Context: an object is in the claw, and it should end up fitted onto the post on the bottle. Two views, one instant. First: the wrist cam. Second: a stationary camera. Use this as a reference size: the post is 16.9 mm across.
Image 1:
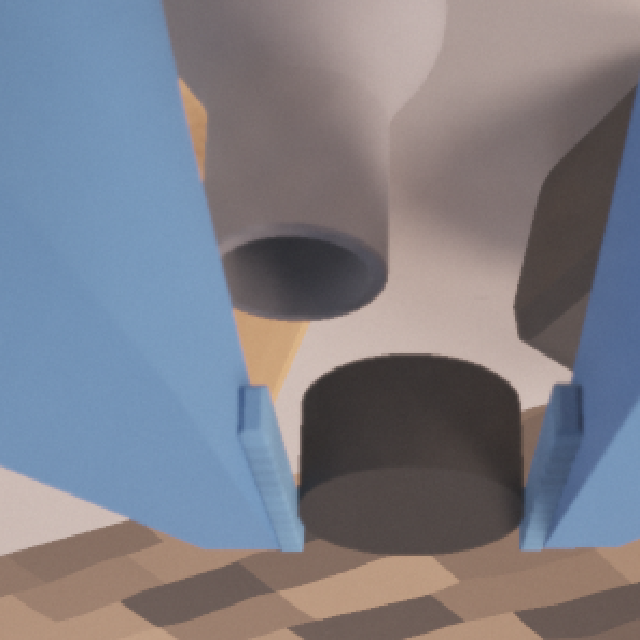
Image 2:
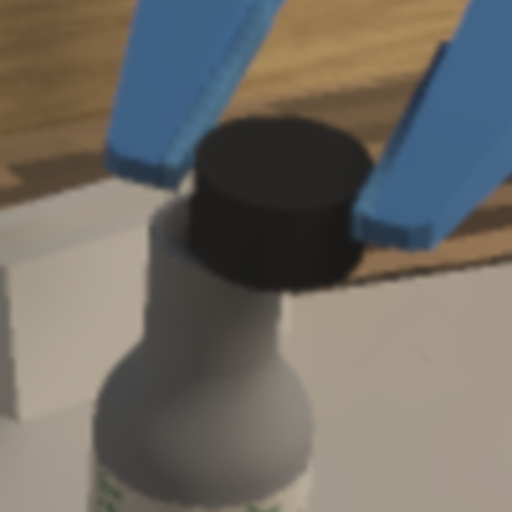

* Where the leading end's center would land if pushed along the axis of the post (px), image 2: [270, 298]
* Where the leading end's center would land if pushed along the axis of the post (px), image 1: [410, 337]
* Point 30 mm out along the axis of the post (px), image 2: [237, 6]
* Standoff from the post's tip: 7.3 mm

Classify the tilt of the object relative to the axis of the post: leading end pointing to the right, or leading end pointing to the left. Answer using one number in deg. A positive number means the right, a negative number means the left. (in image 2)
0
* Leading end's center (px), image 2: [275, 245]
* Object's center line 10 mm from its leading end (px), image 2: [283, 170]

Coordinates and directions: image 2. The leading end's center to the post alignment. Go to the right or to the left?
Left

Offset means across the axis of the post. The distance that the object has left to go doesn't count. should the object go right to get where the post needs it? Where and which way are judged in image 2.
no

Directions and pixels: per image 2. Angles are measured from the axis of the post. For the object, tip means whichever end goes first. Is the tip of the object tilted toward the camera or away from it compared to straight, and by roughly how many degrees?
Toward the camera, 2°

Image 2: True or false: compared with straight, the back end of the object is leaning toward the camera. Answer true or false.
false
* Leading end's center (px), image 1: [411, 406]
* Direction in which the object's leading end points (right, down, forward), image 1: [0.00, -0.92, 0.39]
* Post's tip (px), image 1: [293, 278]
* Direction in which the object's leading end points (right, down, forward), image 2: [-0.07, 0.71, 0.70]
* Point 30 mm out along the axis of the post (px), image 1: [284, 599]
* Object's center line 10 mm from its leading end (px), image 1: [411, 502]

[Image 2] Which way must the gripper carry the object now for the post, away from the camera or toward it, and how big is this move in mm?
Away from the camera, 13.8 mm.

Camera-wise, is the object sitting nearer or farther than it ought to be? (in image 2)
nearer
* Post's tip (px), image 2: [219, 227]

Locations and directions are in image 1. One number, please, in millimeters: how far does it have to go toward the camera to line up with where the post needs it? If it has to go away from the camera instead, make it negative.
+10.9 mm

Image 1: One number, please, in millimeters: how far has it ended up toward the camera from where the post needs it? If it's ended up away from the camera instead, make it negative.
-10.9 mm
